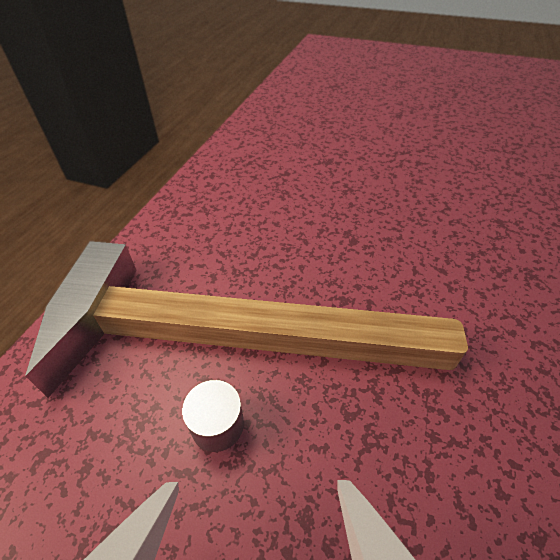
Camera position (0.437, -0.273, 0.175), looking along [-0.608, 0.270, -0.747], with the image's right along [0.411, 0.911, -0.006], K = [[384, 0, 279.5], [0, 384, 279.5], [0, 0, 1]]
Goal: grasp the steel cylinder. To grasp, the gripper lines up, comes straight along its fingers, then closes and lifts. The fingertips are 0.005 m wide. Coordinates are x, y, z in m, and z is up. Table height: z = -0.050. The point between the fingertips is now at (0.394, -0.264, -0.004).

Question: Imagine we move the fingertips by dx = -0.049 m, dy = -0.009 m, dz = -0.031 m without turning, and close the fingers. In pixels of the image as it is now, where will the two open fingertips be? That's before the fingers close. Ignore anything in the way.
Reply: (152, 420) and (273, 419)

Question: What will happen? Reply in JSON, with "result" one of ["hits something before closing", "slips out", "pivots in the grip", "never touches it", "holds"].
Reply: {"result": "holds"}

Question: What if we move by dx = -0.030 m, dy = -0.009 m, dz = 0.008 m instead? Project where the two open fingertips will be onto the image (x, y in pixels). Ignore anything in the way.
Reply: (138, 422) and (287, 420)

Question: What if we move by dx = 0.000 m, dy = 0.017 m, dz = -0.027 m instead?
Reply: (224, 484) and (362, 483)
